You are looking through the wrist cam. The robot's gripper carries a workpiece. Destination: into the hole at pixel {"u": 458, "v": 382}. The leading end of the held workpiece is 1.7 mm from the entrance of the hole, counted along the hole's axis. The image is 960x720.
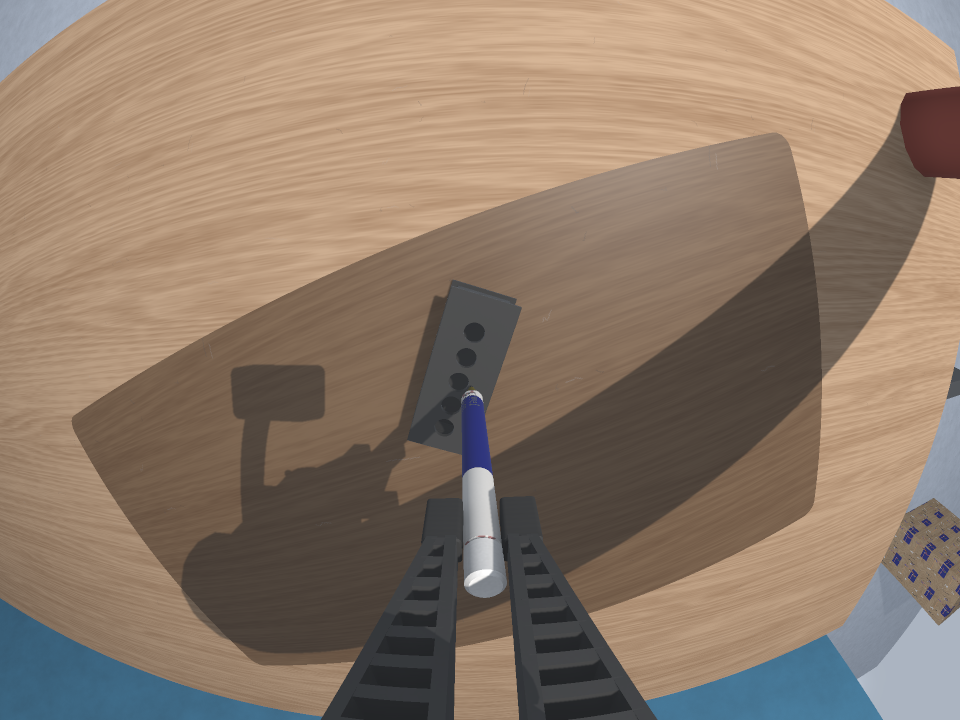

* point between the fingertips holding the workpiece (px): (481, 508)
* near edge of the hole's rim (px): (458, 372)
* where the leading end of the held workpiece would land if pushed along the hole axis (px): (471, 385)
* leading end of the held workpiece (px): (471, 386)
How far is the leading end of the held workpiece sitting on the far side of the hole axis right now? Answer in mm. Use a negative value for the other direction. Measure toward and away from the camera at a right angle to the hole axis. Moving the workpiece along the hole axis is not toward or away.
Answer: 1.3
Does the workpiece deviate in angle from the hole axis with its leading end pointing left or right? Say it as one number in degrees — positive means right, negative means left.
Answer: -1
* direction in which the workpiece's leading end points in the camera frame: [-0.04, -0.29, 0.96]
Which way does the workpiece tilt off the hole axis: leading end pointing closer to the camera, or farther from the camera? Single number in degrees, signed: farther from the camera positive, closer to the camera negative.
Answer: 1
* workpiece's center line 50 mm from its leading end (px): (474, 430)
